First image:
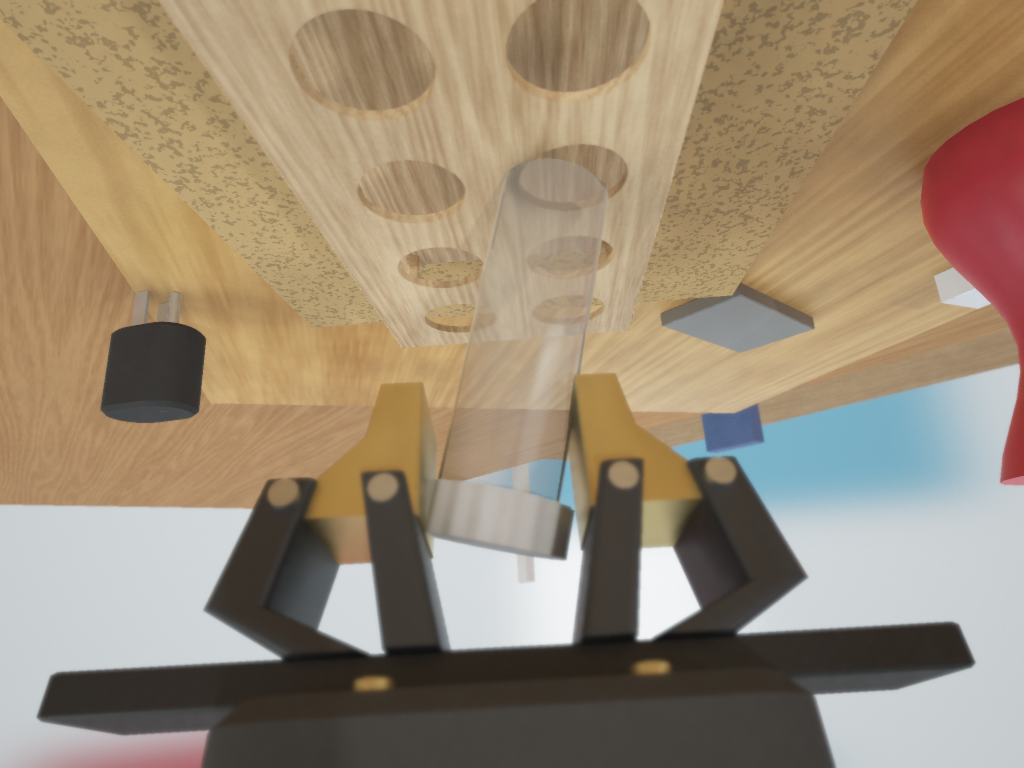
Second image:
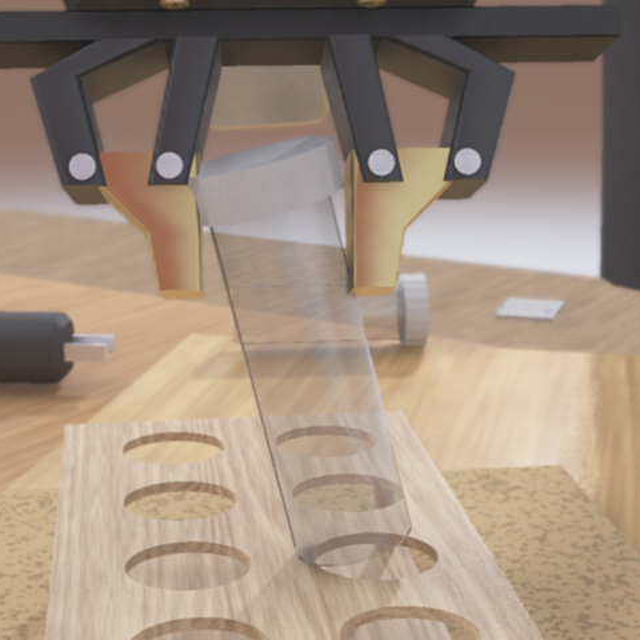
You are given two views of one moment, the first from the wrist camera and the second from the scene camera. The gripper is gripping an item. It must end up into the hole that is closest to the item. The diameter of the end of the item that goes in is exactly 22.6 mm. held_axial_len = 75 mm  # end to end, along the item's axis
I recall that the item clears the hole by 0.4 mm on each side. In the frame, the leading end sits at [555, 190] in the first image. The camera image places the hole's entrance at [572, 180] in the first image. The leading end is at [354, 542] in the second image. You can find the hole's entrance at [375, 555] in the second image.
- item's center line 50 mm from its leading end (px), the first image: [513, 413]
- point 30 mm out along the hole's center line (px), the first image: [584, 308]
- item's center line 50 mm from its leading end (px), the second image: [289, 288]
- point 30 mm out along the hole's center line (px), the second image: [375, 400]
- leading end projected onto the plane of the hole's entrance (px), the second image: [354, 555]
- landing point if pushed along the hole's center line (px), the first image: [555, 180]
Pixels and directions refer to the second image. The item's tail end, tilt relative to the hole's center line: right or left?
left
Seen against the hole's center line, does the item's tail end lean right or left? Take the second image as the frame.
left
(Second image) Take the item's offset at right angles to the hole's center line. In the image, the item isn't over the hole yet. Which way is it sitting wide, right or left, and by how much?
Left, 4 mm
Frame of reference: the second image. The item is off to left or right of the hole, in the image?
Left
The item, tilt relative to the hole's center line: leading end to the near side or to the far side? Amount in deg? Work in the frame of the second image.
far side, 0.8°
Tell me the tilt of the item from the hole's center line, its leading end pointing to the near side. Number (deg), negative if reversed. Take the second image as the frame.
-0.8
